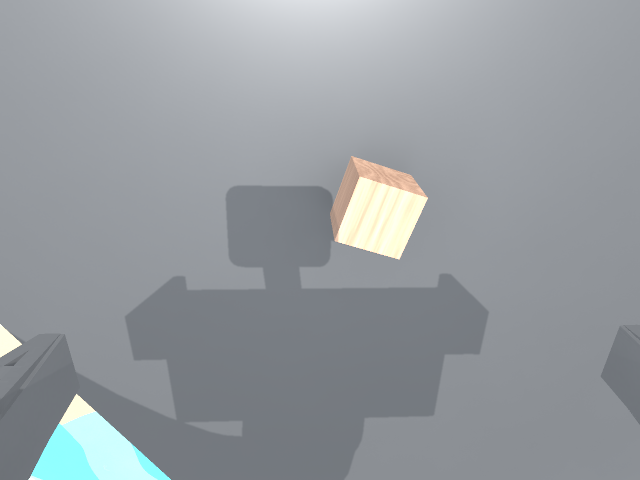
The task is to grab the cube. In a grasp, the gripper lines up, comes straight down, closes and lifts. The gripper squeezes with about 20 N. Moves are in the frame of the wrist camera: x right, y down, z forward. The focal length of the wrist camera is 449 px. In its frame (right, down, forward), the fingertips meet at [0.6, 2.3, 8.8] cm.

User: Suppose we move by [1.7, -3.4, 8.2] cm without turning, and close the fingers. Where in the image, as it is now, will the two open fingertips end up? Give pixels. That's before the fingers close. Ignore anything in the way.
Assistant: [239, 209] and [515, 209]

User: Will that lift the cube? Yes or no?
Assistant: Yes

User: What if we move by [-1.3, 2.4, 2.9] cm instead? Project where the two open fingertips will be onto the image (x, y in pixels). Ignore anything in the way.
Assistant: [86, 426] and [492, 416]

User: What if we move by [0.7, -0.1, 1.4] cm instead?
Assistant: [140, 339] and [600, 332]

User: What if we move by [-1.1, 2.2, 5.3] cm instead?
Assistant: [131, 386] and [468, 379]
